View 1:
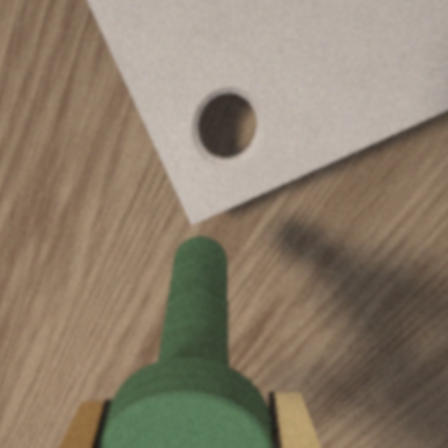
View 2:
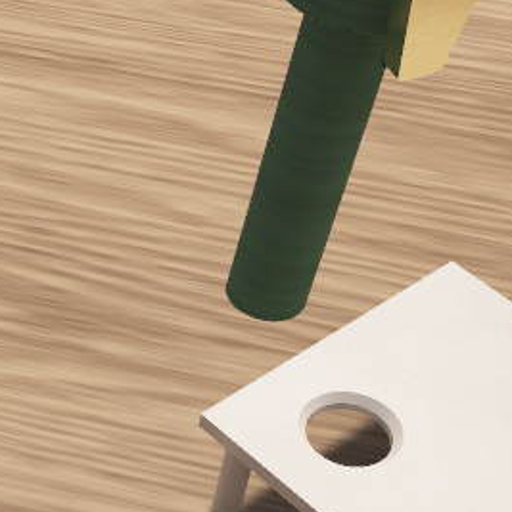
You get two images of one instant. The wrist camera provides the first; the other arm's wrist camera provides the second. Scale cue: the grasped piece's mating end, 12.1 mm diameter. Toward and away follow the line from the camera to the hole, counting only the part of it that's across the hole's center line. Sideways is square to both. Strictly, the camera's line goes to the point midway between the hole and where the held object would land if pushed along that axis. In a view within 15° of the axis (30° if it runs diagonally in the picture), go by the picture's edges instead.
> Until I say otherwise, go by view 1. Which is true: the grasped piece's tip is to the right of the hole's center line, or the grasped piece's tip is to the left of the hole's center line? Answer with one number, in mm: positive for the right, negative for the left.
-5.7

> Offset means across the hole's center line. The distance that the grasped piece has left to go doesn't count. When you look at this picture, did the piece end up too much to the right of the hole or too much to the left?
left

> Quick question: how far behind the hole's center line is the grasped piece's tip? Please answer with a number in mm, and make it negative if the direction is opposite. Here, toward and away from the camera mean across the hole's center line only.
17.9

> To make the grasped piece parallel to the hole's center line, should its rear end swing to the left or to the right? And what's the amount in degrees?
0 deg

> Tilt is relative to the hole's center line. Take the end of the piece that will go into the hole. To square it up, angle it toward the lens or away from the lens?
Toward the lens
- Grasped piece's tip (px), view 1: [200, 262]
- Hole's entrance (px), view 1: [227, 129]
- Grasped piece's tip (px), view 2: [265, 294]
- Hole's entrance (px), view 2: [350, 429]
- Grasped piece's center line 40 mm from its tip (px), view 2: [334, 72]
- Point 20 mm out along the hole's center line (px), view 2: [378, 343]
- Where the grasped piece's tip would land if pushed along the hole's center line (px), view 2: [234, 422]
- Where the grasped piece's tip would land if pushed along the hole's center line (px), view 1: [203, 207]
